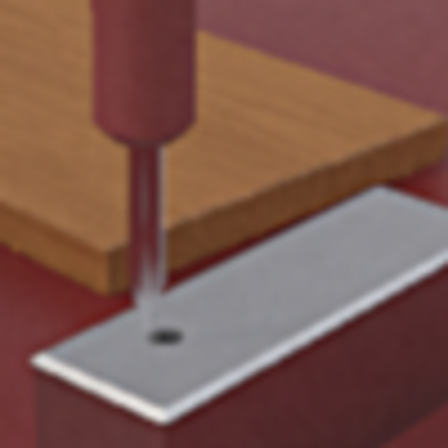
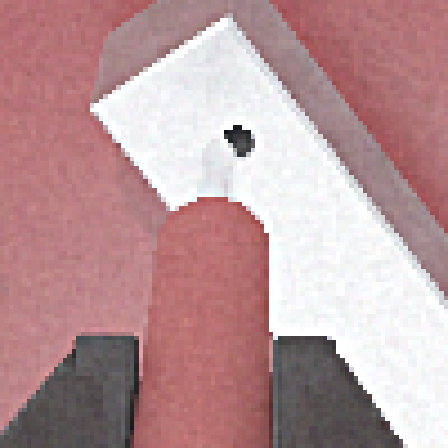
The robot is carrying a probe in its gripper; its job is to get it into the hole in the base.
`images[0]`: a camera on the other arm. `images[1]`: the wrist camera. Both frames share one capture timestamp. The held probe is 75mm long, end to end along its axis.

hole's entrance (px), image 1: (164, 337)
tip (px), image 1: (147, 326)
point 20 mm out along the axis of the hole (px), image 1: (163, 188)
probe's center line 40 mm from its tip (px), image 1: (144, 11)
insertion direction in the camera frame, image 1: [-0.05, 0.92, 0.39]
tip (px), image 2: (219, 134)
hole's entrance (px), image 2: (237, 142)
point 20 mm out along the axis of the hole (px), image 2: (235, 223)
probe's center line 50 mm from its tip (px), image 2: (206, 377)
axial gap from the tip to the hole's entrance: 2.9 mm
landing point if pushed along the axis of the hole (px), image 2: (220, 123)
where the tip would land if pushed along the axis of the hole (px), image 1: (147, 347)
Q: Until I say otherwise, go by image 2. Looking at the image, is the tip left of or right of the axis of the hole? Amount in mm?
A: left, 2.2 mm
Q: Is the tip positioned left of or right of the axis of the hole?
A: left
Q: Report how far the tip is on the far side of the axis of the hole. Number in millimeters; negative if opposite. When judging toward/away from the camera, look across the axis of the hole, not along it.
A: -2.5
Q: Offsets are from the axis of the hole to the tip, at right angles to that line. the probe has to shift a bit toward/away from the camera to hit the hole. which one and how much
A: away, 2.5 mm
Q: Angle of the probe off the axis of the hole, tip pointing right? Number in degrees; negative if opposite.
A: 0
